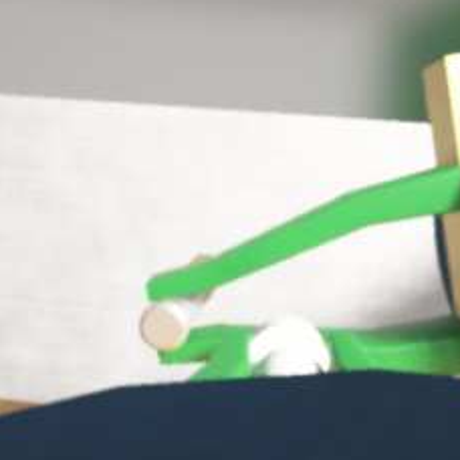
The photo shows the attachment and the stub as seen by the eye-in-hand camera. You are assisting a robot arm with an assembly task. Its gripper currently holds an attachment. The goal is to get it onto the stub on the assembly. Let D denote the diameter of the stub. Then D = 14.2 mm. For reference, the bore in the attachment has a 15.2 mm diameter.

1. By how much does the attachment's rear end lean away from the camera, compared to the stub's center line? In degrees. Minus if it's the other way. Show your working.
If it were straight, the attachment would be seen about 17° from end-on
It's seen about 12° from end-on
Its rear end leans 17 - 12 = 5° toward the camera, so its leading end points away from the camera
Final answer: -5
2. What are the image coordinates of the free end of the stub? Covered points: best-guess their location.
(162, 327)
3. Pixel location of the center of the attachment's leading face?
(285, 354)
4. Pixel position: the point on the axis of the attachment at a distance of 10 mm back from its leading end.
(286, 363)
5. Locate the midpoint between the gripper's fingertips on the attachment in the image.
(288, 379)
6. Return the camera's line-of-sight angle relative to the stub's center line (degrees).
18
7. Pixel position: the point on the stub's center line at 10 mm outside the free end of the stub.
(155, 337)
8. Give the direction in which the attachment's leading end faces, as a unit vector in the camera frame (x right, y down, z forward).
[0.06, 0.00, 1.00]
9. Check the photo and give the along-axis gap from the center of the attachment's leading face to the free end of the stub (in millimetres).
11.2
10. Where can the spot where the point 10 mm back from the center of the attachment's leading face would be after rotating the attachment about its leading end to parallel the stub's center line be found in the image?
(286, 366)
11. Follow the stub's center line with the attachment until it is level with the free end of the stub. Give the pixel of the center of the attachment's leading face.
(284, 343)
